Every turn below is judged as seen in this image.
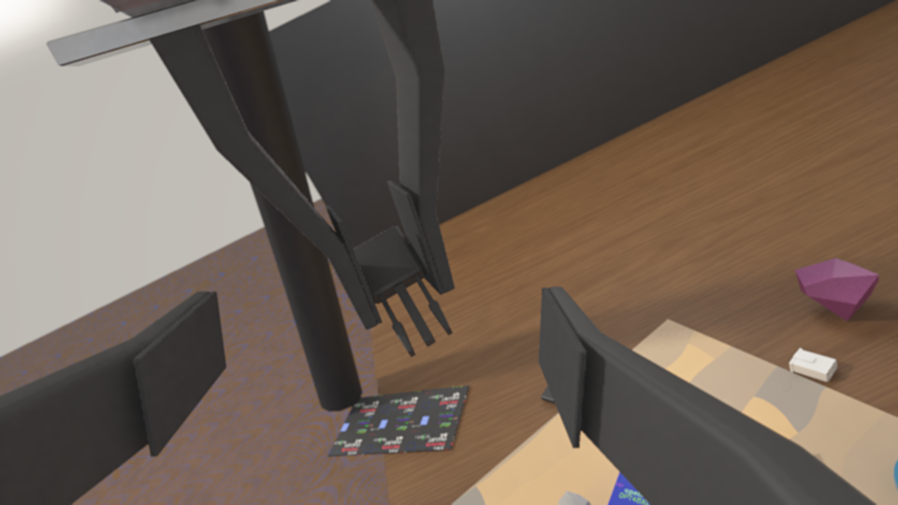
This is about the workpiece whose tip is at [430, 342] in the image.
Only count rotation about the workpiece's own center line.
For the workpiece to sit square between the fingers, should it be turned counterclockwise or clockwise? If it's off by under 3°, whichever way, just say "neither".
Clockwise

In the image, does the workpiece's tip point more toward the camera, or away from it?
Toward
